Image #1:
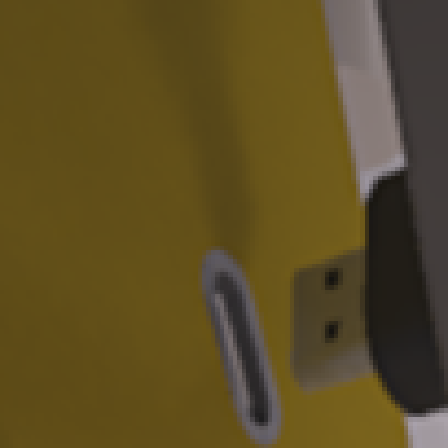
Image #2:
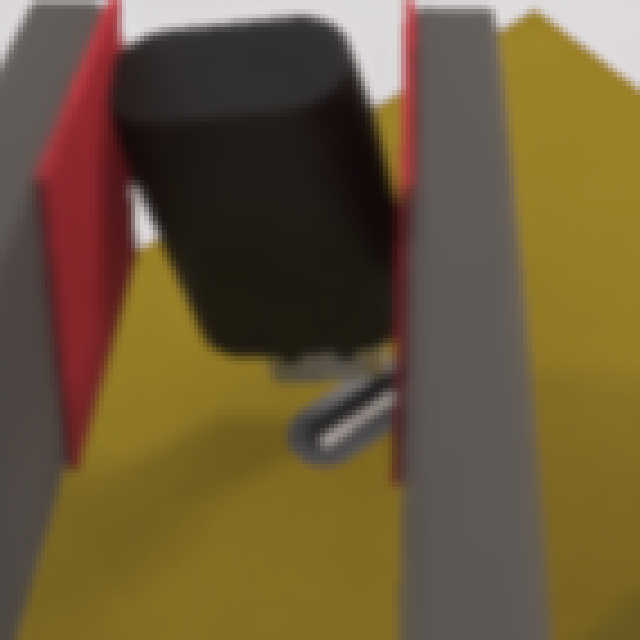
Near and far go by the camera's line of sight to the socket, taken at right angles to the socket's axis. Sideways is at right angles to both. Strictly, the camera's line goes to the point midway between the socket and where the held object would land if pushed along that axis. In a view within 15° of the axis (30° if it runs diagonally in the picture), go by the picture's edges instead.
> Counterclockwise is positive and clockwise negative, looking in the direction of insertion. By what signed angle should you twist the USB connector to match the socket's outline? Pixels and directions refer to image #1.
+39°
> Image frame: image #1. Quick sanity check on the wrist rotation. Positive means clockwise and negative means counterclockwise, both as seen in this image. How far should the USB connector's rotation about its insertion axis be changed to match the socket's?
-39°
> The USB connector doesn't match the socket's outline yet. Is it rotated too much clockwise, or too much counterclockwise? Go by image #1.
It's rotated too much clockwise.
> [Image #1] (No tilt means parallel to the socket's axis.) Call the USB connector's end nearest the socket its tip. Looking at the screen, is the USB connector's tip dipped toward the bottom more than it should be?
Yes
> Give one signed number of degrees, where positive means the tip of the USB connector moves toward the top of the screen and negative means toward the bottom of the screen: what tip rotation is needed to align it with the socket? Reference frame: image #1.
5
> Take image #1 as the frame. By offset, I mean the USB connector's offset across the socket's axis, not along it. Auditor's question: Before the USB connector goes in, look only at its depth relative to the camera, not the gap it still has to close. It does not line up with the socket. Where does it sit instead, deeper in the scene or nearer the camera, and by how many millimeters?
Deeper in the scene, 2.4 mm
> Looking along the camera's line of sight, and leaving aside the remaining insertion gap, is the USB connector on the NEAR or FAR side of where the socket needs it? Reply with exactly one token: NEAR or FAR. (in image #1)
FAR
